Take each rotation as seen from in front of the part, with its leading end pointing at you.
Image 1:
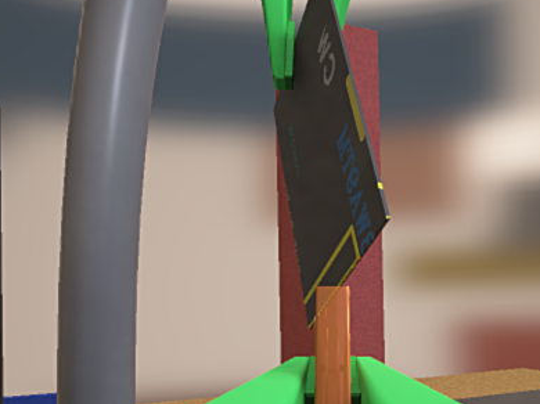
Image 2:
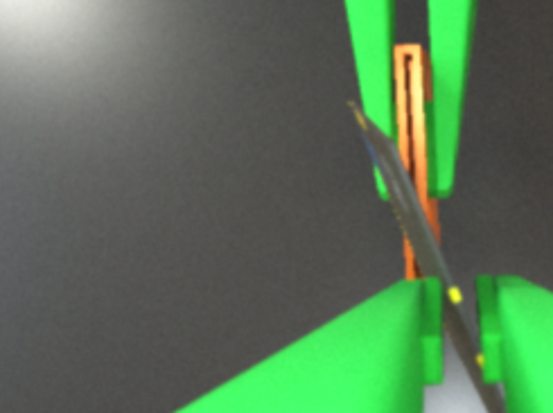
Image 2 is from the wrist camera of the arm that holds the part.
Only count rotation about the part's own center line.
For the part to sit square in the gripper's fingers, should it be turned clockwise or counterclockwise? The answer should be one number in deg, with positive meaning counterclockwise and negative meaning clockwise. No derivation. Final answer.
20
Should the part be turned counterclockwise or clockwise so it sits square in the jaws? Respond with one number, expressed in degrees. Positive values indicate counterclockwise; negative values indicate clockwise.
20
